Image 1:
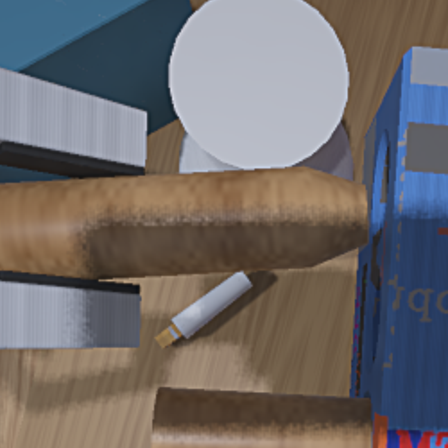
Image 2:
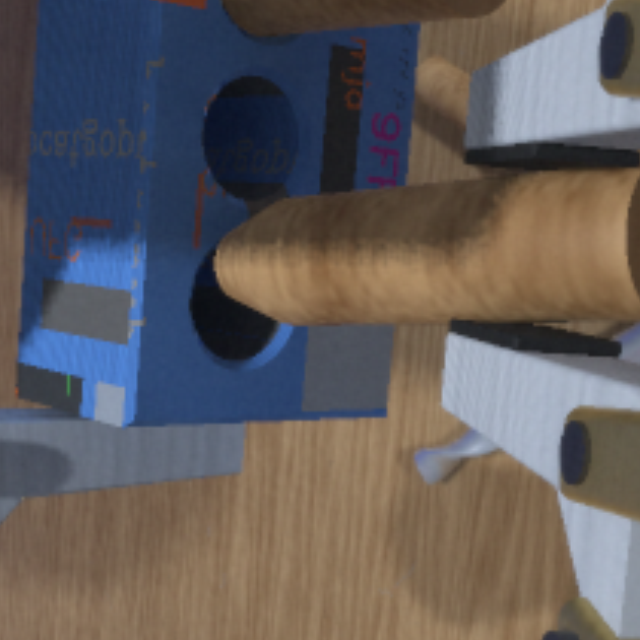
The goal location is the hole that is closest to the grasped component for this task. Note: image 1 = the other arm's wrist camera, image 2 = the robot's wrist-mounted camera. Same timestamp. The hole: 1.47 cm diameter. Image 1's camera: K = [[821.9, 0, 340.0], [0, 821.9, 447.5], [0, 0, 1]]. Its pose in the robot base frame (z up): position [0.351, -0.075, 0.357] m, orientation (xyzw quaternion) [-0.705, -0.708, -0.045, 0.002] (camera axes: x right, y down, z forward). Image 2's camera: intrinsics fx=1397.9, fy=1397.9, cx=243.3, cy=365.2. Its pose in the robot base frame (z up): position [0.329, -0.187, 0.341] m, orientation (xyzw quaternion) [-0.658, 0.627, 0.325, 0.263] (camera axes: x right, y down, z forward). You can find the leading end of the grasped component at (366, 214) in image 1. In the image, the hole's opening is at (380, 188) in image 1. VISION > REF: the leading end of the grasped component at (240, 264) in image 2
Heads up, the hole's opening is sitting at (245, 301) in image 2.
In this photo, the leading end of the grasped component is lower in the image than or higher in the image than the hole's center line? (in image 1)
lower
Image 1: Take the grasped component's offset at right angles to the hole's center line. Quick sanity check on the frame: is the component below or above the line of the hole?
Below
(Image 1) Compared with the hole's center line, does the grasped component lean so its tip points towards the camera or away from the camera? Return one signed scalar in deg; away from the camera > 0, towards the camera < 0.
-4.3
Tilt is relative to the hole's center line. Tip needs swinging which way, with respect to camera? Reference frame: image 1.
Away from the camera.
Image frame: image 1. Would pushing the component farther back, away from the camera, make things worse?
No
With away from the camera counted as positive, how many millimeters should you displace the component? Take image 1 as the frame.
4 mm
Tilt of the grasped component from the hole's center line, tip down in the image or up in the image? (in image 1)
up
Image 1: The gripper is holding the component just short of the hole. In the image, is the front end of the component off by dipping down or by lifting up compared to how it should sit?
up
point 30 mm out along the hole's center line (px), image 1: (175, 172)
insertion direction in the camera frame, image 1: [0.99, 0.05, 0.10]
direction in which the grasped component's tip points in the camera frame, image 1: [1.00, -0.05, -0.01]
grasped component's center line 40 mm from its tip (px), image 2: (535, 247)
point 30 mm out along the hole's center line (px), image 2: (430, 327)
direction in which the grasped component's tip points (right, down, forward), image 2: [-0.71, -0.01, 0.71]
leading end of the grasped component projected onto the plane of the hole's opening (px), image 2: (229, 263)
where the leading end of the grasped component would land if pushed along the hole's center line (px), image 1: (381, 215)
